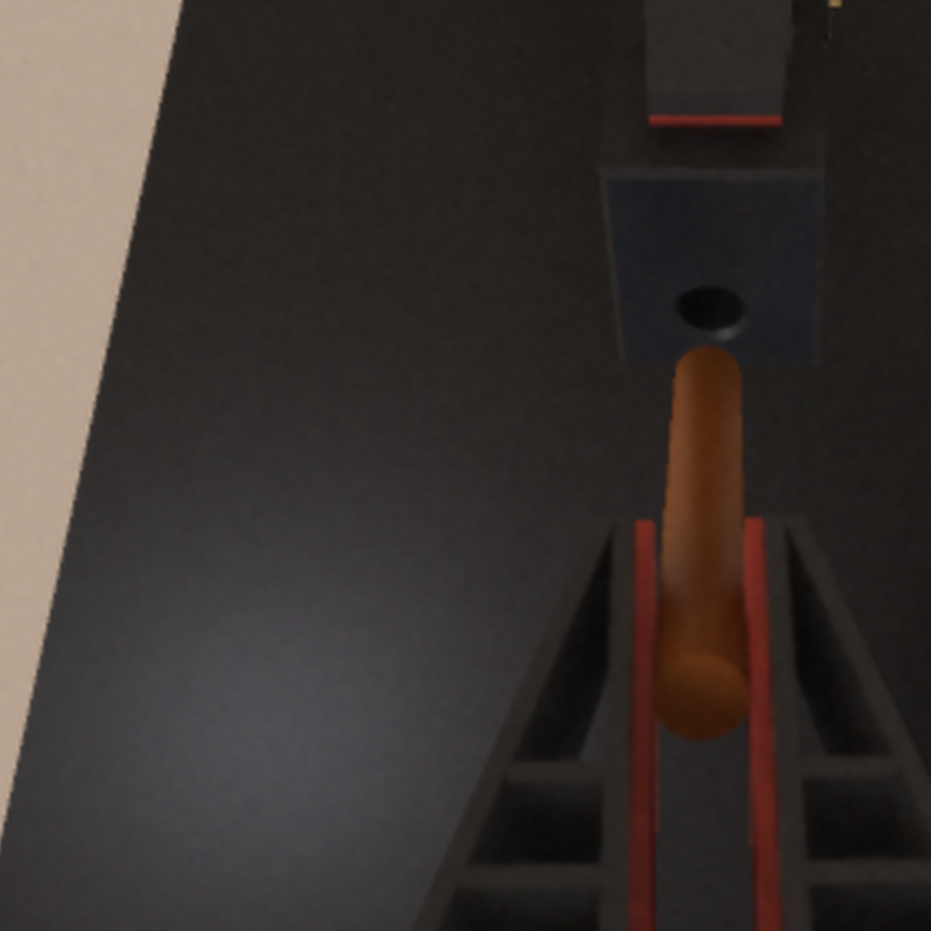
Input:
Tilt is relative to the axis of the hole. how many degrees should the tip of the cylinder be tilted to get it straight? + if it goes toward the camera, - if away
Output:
+32°
